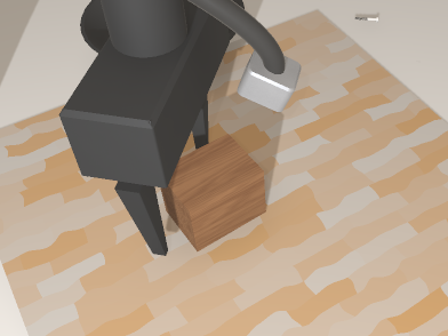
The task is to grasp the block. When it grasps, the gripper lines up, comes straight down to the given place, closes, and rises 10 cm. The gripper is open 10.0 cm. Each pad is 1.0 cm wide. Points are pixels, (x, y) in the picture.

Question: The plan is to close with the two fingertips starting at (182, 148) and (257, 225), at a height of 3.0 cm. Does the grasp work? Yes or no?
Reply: Yes
